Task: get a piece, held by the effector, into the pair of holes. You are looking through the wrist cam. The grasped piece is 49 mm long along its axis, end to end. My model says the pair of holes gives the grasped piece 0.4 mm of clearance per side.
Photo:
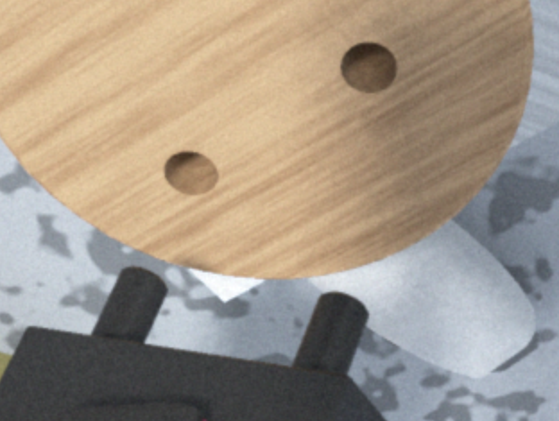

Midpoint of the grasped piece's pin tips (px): [242, 289]
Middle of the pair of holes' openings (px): [277, 122]
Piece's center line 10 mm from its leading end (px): [209, 366]
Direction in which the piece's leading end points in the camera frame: [0.29, -0.89, 0.35]
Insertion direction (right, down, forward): [-0.09, -0.74, 0.66]
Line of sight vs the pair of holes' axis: 33.3 deg
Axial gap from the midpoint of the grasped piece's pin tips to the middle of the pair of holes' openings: 22 mm
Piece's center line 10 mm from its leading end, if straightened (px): [237, 351]
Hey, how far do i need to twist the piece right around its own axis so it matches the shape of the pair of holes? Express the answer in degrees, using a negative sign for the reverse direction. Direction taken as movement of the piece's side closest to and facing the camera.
-15.1
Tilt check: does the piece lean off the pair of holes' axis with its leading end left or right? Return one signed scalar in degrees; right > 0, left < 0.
16.9
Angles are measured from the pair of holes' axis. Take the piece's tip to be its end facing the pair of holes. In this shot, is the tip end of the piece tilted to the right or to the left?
It's tilted to the right.
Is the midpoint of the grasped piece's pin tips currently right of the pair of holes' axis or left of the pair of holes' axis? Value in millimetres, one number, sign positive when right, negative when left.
-3
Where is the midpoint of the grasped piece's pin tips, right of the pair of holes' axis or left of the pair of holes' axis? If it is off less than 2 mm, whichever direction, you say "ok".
Left
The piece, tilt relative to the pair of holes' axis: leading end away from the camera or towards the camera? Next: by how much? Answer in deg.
Towards, 24.8 deg
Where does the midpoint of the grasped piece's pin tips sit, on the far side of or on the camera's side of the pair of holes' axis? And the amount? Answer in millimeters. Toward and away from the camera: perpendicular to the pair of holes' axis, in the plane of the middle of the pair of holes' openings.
Far side, 8 mm
